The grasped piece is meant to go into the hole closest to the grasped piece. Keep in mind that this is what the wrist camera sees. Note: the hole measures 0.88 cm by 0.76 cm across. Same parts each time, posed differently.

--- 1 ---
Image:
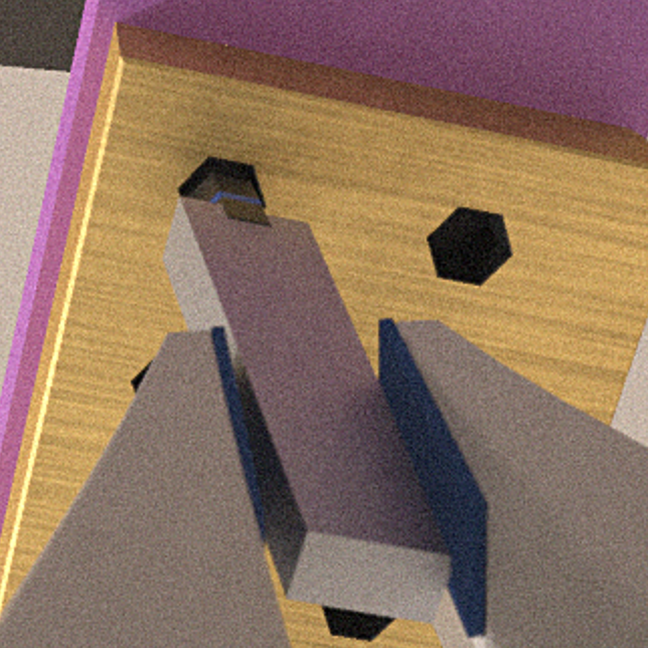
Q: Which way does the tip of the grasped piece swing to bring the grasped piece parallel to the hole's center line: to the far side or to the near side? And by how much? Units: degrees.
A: far side, 2°
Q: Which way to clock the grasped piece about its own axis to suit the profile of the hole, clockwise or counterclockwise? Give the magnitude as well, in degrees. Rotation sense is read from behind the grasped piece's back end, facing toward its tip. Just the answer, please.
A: counterclockwise, 1°
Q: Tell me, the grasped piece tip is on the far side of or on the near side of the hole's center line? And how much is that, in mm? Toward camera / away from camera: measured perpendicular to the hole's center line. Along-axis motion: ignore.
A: far side, 0.2 mm
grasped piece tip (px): (221, 206)
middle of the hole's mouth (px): (222, 197)

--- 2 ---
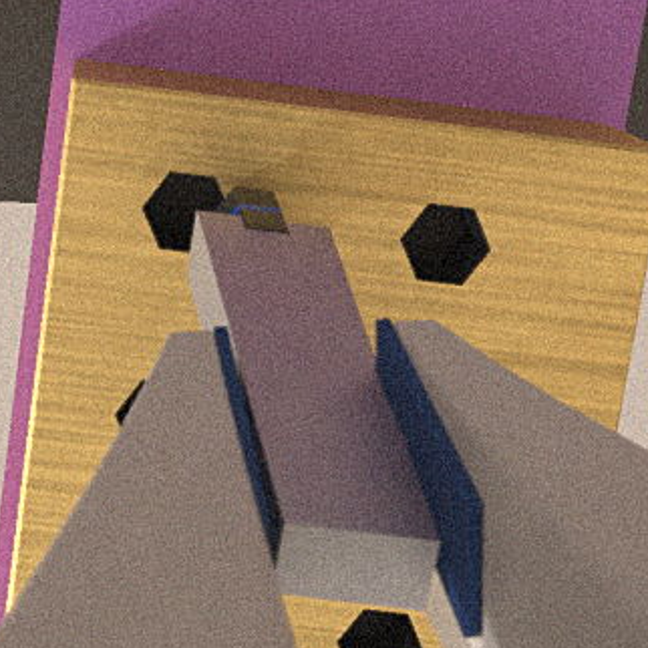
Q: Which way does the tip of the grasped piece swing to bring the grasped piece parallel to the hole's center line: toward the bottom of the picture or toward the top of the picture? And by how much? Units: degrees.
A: down, 6°
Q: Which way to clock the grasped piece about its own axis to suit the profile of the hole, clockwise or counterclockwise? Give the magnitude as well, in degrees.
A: 0°
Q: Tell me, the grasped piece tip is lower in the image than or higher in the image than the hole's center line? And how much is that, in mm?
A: lower, 0.5 mm
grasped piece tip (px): (248, 219)
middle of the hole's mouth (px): (187, 213)

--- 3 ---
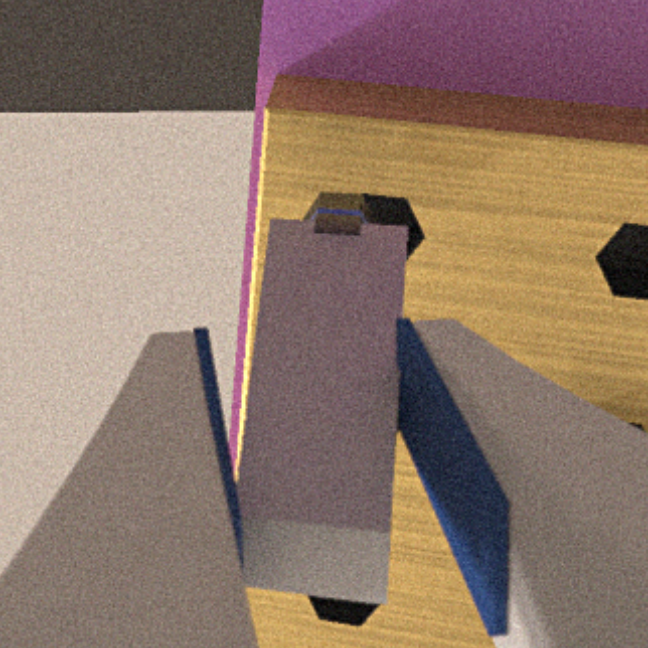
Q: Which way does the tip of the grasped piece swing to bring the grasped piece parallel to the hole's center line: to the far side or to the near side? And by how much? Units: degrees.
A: 0°
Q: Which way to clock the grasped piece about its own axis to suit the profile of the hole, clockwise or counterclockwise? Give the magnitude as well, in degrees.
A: clockwise, 3°
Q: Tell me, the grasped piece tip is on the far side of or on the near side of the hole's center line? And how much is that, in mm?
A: near side, 3.5 mm
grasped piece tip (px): (340, 223)
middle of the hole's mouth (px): (380, 231)
